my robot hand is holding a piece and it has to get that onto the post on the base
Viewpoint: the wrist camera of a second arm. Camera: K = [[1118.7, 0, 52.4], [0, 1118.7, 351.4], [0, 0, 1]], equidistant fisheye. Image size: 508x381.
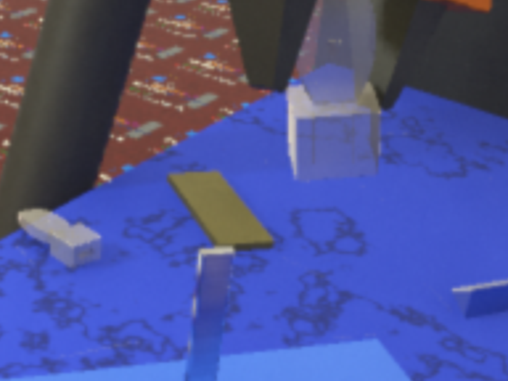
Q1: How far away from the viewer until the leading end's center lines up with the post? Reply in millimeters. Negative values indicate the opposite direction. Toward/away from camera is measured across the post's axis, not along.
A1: 8.6
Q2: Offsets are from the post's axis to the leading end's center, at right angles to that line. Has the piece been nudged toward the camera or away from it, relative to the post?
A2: Toward it
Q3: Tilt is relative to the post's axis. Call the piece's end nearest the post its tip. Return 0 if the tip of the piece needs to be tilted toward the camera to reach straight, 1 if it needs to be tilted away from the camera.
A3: 0
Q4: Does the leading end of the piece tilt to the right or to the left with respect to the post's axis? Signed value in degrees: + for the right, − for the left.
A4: 8
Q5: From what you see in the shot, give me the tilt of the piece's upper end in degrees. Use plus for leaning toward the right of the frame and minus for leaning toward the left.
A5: -8°
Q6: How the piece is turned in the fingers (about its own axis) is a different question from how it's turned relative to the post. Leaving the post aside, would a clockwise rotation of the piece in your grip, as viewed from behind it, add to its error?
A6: Yes
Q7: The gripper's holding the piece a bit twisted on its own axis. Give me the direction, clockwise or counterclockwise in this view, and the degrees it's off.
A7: Clockwise, 28°
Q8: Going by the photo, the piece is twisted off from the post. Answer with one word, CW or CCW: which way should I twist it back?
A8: CCW
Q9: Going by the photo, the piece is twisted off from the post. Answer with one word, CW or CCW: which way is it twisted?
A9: CW
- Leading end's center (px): (333,162)
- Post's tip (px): (217,250)
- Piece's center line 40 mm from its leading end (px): (332,10)
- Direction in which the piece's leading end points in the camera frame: [0.15, 0.70, 0.70]
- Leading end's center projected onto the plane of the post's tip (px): (312,282)
